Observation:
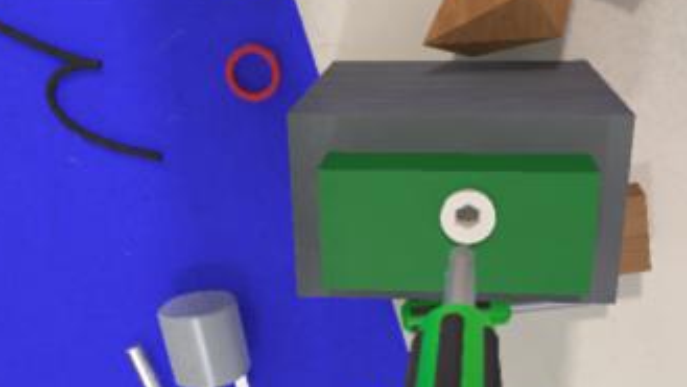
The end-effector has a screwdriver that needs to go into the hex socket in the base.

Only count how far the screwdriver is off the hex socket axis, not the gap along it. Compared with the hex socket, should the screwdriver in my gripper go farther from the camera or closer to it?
It should go farther from the camera.
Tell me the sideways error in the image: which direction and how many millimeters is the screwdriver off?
Left, 2 mm
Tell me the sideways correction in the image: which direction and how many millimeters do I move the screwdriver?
Right, 2 mm
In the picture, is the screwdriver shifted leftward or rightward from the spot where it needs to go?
It's shifted leftward.
